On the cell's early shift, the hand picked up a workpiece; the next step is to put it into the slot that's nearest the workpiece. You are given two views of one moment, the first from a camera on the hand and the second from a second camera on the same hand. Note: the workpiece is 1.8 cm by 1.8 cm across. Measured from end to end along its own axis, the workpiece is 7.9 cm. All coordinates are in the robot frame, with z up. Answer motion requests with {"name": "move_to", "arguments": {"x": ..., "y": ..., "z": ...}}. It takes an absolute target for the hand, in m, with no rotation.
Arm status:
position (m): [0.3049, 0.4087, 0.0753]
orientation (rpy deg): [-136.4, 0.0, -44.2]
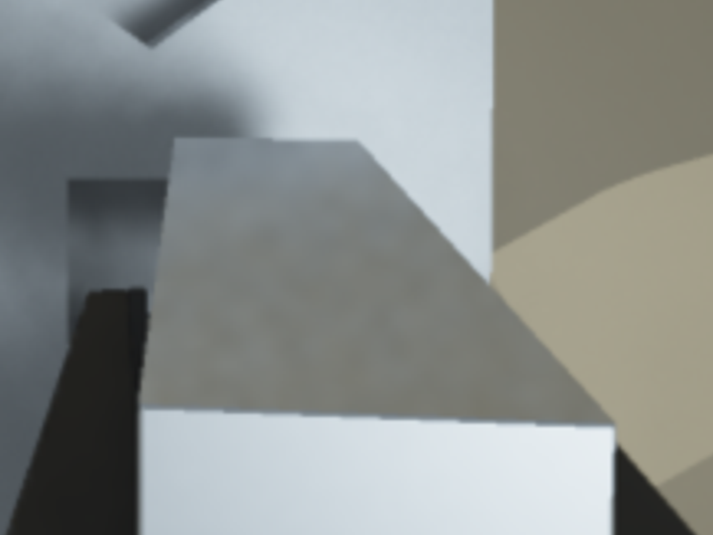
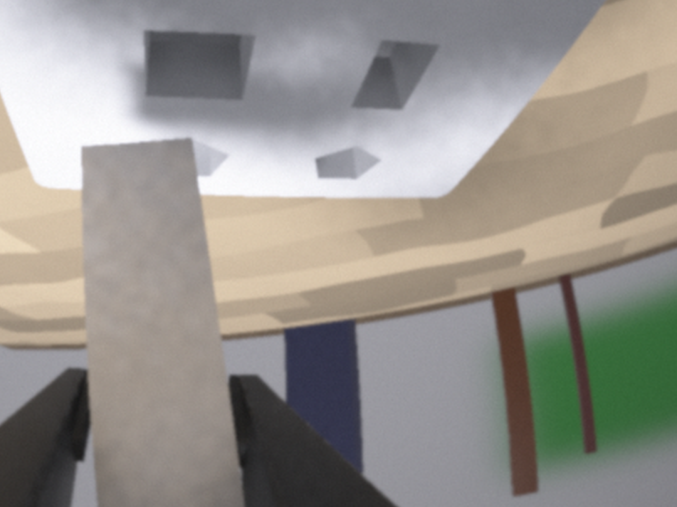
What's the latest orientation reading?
[-136.4, 0.0, -44.2]

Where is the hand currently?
[0.3049, 0.4087, 0.0753]

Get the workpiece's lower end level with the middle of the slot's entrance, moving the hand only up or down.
{"name": "move_to", "arguments": {"x": 0.3049, "y": 0.4087, "z": 0.0573}}
